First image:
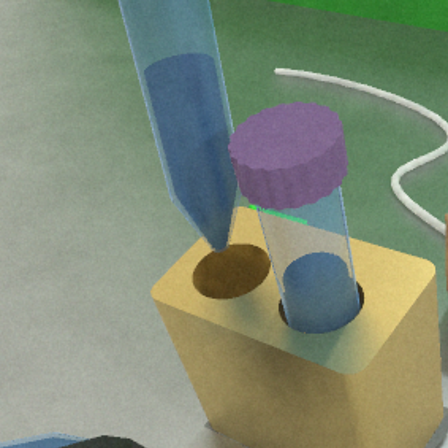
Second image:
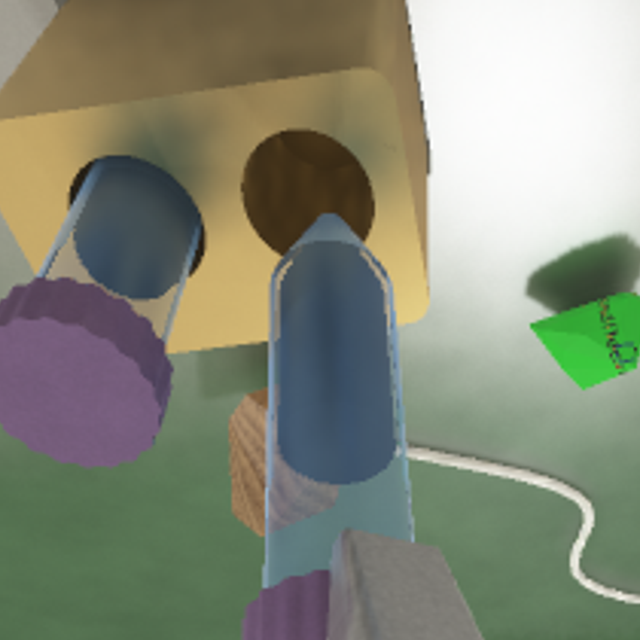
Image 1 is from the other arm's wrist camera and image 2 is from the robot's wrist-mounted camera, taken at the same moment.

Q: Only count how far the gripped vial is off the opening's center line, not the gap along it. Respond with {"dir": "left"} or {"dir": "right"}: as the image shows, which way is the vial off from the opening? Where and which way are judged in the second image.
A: {"dir": "right"}
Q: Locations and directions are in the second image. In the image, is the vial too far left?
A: No
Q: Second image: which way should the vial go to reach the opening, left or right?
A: left
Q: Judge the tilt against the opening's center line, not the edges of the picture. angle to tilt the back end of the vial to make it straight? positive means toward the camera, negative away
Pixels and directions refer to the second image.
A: +7°
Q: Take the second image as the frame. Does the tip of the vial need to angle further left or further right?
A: Further right
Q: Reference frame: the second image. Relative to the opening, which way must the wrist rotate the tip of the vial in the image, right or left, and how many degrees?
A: Right, 6 degrees
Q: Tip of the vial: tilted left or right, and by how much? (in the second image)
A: Left by 6°
